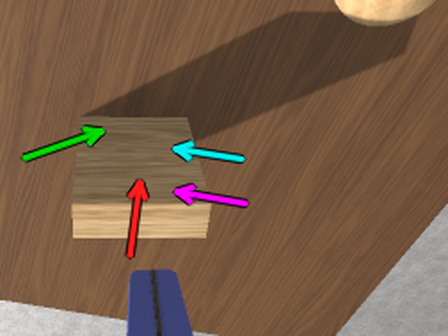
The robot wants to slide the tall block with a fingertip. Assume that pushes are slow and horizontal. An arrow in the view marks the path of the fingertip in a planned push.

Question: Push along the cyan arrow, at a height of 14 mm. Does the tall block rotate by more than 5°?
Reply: No

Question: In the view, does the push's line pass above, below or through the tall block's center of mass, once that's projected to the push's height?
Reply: Through it

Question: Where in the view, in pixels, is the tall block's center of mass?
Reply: (136, 171)

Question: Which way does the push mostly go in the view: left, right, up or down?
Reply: left

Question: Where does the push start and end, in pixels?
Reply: From (241, 159) to (176, 148)
